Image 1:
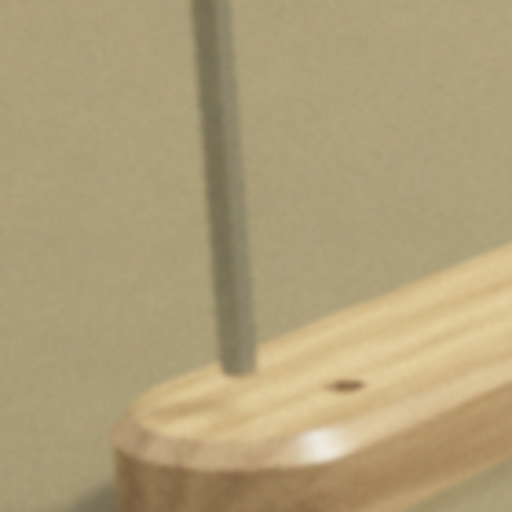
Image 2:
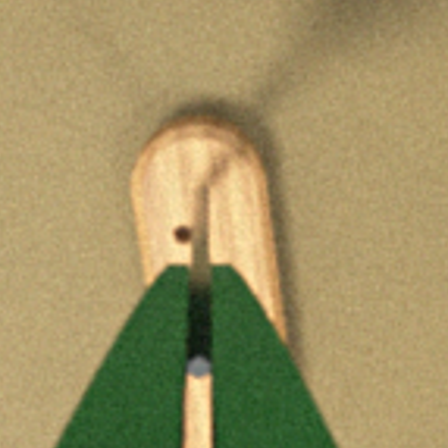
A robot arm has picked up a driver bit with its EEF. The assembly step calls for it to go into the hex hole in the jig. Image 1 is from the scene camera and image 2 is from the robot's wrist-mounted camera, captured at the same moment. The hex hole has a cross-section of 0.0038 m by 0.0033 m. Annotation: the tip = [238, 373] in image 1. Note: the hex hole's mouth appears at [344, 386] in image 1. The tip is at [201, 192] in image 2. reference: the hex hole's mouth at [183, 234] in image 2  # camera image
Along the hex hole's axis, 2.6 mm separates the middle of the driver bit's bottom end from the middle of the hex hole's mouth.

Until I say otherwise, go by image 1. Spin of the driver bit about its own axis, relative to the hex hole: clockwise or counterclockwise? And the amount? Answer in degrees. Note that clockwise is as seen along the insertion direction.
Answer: Hard to tell from this view: somewhere between 20 deg clockwise and 20 deg counterclockwise. A closer look or another angle would help.
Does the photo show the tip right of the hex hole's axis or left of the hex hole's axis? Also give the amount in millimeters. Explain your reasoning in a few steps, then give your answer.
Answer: Tip at [238, 373], hex hole at [344, 386]
Gap along the axis ≈ 2.6 mm
Pushed straight in, it lands at [241, 404]
Its miss has a component of 104.7 px left
Scale that way ≈ 13.04 px/mm
Offset = 104.7 / 13.04 = 8.0 mm
Answer: left, 8.0 mm
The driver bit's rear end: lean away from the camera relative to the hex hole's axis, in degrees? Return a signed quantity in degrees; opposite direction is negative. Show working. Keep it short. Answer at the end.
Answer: If it were straight, the driver bit would be seen about 73° from end-on
It's seen about 73° from end-on
Its rear end leans 73 - 73 = 0°
Answer: 0
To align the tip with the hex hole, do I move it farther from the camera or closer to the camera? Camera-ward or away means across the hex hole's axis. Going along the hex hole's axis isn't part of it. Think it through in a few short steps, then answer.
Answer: Image 1: tip at [238, 373], hex hole at [344, 386]
Image 2: tip at [201, 192], hex hole at [183, 234]
Let g be the gap along the axis, d the offset away from image 1's camera, and s the offset to the right in image 1
s ≈ -8.0 mm
In image 1 it looks 1.5 mm out along the axis: 0.95 g + 0.3 d = 1.5
In image 2 it looks 2.6 mm across the axis (right is positive): 0.78 d - 0.63 s = 2.6
Solving: g = 2.6 mm, d = -3.1 mm
Answer: farther
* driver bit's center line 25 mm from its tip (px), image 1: [214, 54]
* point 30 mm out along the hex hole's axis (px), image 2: [179, 305]
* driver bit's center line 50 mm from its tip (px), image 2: [199, 315]
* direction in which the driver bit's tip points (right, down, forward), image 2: [-0.04, -0.35, 0.94]
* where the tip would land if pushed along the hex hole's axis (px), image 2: [201, 188]
